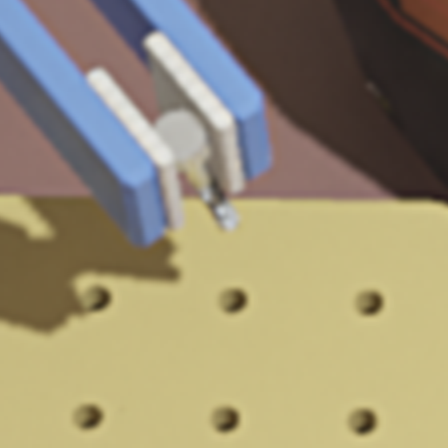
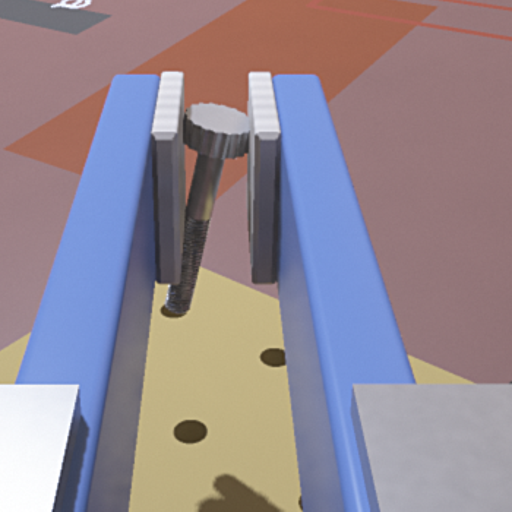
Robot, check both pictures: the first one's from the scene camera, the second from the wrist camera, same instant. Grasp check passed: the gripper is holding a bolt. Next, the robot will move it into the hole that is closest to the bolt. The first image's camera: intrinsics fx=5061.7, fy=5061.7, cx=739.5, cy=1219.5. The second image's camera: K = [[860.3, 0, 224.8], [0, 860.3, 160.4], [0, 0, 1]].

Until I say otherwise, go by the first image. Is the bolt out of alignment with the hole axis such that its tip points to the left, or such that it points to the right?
right

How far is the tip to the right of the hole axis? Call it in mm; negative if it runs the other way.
1.2

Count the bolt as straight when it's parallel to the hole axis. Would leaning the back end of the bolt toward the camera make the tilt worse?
Yes

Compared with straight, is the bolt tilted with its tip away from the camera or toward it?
It's tilted with its tip away from the camera.

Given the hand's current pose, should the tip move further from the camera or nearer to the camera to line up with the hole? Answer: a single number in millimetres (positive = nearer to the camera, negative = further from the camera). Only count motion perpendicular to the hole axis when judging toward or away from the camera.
0.5
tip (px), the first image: (228, 221)
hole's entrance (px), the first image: (232, 300)
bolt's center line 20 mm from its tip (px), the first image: (185, 149)
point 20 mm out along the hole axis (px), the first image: (218, 217)
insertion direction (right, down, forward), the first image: [0.00, 0.37, 0.93]
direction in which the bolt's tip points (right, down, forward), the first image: [0.17, 0.26, 0.95]
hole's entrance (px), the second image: (190, 431)
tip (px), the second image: (177, 306)
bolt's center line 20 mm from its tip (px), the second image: (213, 148)
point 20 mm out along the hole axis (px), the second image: (188, 292)
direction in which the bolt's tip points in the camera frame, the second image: [-0.21, 0.88, 0.43]
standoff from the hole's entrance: 18.1 mm
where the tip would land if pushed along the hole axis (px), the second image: (180, 430)
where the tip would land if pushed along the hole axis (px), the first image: (241, 296)
